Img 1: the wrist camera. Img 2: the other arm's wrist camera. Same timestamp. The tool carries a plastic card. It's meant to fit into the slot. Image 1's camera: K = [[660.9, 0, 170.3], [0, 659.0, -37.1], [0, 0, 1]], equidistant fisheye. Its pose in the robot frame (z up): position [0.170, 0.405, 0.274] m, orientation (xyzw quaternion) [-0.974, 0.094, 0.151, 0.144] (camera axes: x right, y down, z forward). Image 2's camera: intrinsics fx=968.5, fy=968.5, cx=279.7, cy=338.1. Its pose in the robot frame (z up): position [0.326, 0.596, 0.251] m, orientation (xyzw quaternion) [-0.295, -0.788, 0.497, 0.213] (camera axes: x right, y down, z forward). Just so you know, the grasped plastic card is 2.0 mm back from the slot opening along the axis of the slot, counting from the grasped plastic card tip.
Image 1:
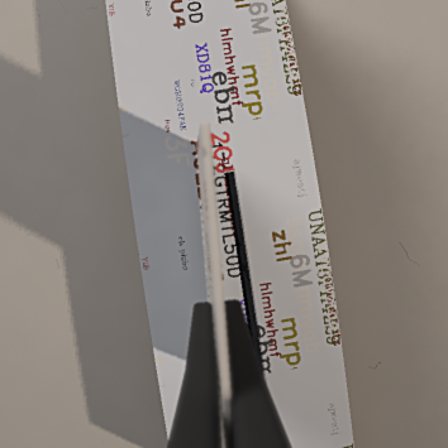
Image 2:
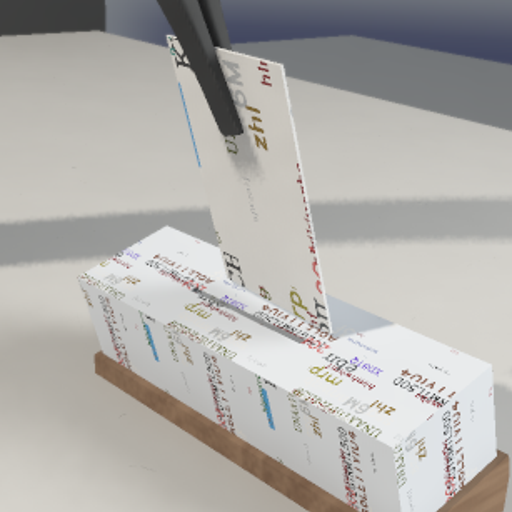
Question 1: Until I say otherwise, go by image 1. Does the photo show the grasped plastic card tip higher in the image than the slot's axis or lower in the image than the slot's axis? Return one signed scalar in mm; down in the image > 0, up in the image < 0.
-7
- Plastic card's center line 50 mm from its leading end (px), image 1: [214, 310]
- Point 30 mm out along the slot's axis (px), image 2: [226, 234]
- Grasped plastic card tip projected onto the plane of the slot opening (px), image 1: [207, 261]

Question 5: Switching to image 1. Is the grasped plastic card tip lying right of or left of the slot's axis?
Left

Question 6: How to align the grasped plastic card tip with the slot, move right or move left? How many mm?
Right, 9 mm
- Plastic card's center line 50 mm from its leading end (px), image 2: [246, 166]
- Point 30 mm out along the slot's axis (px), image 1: [257, 316]
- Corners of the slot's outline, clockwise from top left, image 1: [224, 173], [234, 172], [267, 395], [257, 396]

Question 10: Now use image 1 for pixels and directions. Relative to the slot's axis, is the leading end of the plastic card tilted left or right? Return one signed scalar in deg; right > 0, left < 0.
-1

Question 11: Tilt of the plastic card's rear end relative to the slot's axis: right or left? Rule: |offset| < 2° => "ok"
ok
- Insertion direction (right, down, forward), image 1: [0.04, 0.30, 0.95]
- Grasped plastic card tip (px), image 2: [276, 304]

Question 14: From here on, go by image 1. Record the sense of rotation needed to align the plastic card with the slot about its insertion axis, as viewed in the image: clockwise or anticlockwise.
anticlockwise

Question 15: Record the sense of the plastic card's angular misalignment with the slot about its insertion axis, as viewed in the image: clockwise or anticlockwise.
clockwise
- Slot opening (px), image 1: [246, 288]
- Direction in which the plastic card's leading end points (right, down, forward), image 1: [0.03, 0.30, 0.95]

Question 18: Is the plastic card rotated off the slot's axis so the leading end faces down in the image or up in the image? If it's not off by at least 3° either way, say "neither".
neither

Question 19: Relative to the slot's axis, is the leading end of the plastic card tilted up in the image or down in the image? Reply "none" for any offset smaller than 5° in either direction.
none
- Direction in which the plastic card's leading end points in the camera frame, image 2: [0.18, 0.80, 0.58]
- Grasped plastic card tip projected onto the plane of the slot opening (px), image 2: [277, 309]
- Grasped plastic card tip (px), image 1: [207, 262]
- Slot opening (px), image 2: [244, 313]
